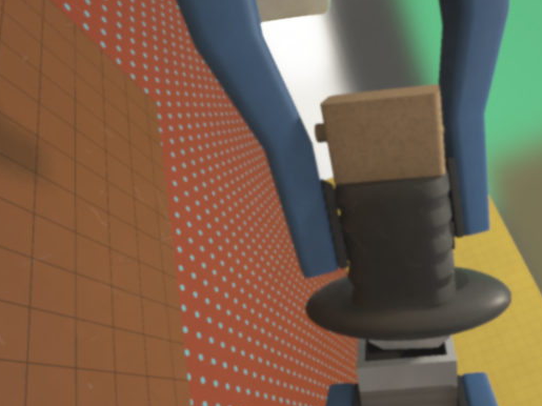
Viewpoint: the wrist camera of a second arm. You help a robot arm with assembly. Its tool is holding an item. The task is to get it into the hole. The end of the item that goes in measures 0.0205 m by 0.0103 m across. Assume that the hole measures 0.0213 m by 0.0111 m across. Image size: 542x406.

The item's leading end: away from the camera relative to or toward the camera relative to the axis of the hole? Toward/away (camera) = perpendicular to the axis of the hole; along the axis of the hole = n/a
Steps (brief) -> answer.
Leading end at [411, 339], hole at [404, 343]
Gap along the axis ≈ 2.3 mm
Pushed straight in, it lands at [411, 345]
Its miss has a component of 3.3 px toward the camera
Scale that way ≈ 2.65 px/mm
Offset = 3.3 / 2.65 = 1.2 mm
So: Toward

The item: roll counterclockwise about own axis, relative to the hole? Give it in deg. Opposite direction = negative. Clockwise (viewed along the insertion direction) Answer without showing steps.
-6

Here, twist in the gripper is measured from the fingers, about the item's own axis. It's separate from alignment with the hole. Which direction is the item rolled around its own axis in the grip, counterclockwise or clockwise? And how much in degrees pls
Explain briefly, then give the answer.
Across its leading end, its midline runs from [385, 340] to [437, 337]
Square in the fingers, that would run from [386, 347] to [434, 330]
So it's rolled about 25° clockwise
So: 25° clockwise

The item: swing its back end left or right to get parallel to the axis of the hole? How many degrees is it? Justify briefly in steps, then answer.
Leading end at [411, 339]
50 mm back along its center line: [388, 157]
If it were straight, that would be at [398, 158]
The difference has a component of 9.8 px left
At about 4.69 px/mm, that's 9.8 / 4.69 = 2.1 mm
Its back end leans asin(2.1 / 50) = 2° that way, so its leading end points right
So: 2° right

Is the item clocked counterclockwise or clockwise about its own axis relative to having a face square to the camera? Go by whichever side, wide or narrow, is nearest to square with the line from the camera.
Clockwise

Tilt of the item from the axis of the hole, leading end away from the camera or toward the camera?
Toward
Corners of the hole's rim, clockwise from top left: [365, 332], [441, 326], [447, 355], [364, 361]
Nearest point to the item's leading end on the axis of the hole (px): [404, 336]
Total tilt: 3°
